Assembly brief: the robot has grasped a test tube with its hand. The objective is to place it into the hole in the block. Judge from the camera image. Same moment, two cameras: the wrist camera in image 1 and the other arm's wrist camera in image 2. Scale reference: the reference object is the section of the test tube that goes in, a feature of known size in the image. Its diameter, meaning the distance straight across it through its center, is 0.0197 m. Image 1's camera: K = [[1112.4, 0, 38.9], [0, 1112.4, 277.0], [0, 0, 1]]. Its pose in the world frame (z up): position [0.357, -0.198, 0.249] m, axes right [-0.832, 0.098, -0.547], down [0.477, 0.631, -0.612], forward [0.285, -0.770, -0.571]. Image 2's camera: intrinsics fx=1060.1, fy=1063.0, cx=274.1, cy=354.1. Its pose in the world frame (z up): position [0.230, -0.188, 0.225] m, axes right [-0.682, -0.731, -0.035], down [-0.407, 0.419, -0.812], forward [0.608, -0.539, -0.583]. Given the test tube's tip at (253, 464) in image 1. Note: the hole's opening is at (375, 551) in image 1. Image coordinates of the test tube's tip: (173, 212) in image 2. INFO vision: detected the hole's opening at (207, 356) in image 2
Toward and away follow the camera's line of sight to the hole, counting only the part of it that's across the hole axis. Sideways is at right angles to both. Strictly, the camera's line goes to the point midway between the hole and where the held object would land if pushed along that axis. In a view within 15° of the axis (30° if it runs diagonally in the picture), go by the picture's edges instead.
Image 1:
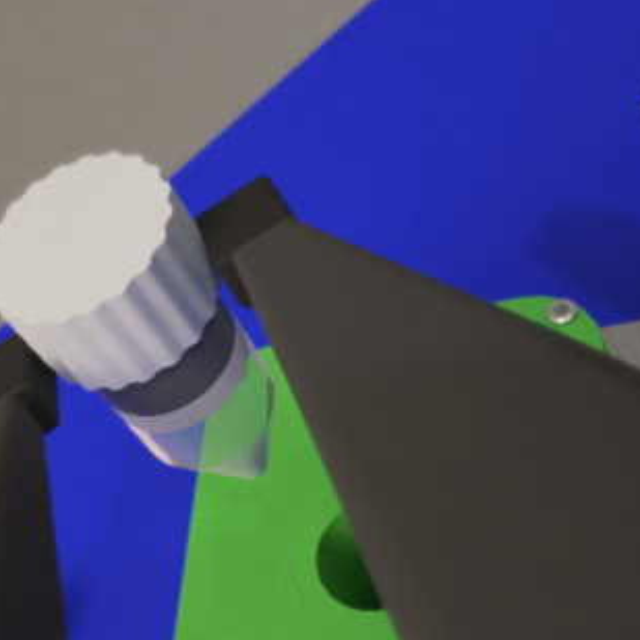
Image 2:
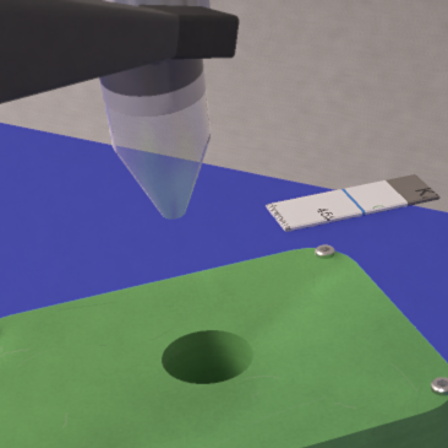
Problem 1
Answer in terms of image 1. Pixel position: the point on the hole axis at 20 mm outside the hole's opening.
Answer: (326, 490)

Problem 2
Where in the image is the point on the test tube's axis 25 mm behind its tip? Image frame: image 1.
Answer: (184, 376)

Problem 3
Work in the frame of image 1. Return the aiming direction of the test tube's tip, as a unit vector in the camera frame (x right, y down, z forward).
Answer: [0.49, 0.57, 0.65]

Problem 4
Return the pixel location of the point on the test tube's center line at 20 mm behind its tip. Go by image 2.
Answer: (160, 126)

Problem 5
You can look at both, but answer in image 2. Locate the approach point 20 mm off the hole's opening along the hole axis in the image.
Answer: (200, 279)

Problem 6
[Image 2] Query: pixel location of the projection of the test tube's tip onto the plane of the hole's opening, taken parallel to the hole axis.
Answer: (187, 347)

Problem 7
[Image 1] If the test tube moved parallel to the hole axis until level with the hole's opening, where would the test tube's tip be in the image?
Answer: (344, 571)

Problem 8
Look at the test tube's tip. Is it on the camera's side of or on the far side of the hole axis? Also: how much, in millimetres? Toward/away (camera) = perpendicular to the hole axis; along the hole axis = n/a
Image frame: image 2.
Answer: 4 mm to the far side

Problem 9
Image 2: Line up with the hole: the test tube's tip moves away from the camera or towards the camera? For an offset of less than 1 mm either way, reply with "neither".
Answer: Towards

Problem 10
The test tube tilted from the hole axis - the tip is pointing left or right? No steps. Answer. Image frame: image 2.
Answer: Right

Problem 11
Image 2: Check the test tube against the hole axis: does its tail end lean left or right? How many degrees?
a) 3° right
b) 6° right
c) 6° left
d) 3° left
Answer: d

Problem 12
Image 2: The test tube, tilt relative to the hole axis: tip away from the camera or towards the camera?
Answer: Away

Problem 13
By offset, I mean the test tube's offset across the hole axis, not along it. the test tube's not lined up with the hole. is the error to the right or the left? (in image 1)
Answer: to the left

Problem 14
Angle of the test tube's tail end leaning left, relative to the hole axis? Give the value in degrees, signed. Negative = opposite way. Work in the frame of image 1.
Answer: -1
